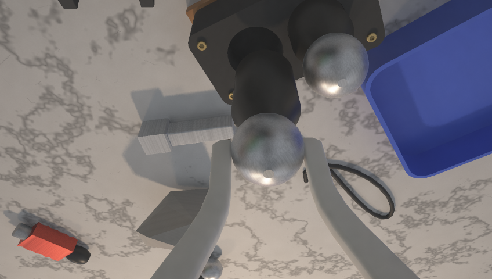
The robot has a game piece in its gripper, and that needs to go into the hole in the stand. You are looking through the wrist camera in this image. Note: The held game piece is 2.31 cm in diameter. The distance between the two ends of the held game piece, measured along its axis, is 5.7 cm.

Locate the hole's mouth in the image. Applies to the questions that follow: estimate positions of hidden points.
[255, 53]
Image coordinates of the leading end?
[264, 77]
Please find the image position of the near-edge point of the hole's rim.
[252, 26]
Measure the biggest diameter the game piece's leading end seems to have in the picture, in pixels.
56
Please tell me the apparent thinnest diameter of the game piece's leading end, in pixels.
51
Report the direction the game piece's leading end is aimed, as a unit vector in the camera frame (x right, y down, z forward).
[0.02, -0.59, 0.81]
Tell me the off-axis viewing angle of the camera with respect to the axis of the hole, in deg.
27
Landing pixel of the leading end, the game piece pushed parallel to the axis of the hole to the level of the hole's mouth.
[262, 61]
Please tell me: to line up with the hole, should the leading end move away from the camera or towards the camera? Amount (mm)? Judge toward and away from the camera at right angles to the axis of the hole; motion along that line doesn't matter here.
3.8 mm towards
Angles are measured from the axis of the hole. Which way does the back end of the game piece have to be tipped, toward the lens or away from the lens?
Away from the lens
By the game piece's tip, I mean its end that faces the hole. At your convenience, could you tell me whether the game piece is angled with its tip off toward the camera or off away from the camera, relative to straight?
Away
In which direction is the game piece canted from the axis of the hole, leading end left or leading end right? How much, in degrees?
2° right
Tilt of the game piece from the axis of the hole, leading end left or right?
Right
